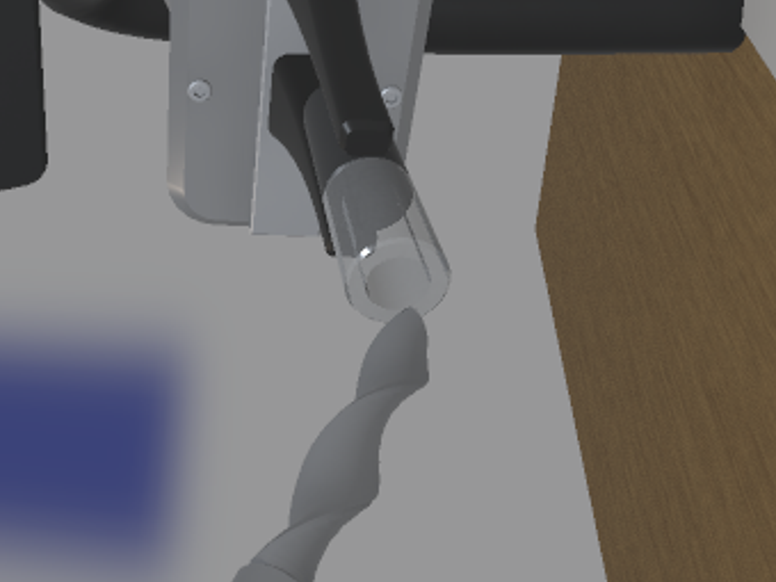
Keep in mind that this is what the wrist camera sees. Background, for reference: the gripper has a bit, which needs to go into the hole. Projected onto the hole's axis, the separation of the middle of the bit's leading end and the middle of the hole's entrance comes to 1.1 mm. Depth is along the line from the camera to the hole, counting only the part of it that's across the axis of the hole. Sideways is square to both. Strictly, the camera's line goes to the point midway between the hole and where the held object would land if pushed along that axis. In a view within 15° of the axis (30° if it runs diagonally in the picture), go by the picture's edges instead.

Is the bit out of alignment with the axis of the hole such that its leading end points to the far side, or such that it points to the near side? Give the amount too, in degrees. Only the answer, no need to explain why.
16° to the far side

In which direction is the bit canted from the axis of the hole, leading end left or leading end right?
right

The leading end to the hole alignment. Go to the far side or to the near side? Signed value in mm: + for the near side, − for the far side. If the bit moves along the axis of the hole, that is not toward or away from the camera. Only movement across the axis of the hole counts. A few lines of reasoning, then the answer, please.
Leading end at (413, 334), hole at (398, 283)
Gap along the axis ≈ 1.1 mm
Pushed straight in, it lands at (411, 327)
Its miss has a component of 45.8 px to the far side
Scale that way ≈ 7.11 px/mm
Offset = 45.8 / 7.11 = 6.4 mm
Answer: 6.4

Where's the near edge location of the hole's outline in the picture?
(389, 258)

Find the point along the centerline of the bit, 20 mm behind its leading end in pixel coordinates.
(353, 451)

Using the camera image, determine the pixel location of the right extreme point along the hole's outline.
(430, 274)

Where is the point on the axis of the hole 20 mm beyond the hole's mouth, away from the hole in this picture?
(447, 429)

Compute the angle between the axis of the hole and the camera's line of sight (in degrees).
40
